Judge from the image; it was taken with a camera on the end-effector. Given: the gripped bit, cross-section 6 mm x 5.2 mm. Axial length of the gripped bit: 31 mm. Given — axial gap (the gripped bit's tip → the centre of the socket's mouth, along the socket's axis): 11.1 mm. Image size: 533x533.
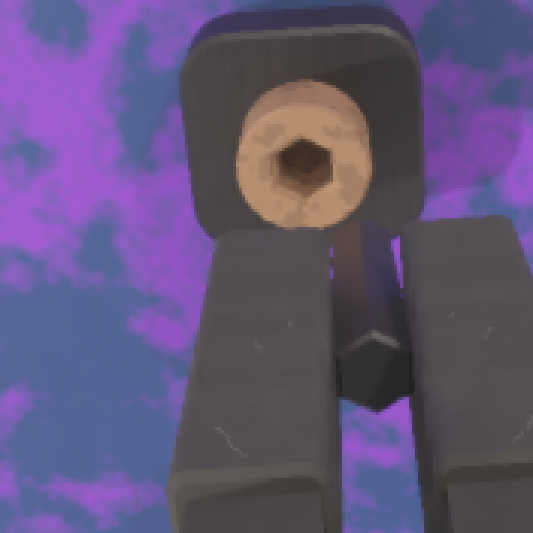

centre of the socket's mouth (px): (304, 170)
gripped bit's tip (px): (360, 247)
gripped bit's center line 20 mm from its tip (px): (369, 320)
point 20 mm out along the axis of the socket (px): (301, 256)
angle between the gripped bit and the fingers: 9 degrees
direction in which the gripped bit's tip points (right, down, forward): [-0.02, -0.27, 0.96]
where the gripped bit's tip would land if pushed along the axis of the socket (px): (357, 200)

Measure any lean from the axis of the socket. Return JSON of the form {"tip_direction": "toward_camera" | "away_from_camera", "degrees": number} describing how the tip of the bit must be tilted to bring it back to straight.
{"tip_direction": "toward_camera", "degrees": 9}

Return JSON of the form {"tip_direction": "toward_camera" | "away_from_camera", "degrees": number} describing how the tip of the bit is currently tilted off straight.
{"tip_direction": "away_from_camera", "degrees": 9}

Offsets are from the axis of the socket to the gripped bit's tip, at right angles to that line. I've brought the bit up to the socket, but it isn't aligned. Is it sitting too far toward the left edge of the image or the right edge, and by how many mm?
The right edge, 5.2 mm

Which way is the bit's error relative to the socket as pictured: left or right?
Right

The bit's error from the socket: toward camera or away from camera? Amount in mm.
Away from camera, 3.3 mm.

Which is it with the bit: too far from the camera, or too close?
Too far from the camera, 3.3 mm.
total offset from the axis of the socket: 6.2 mm
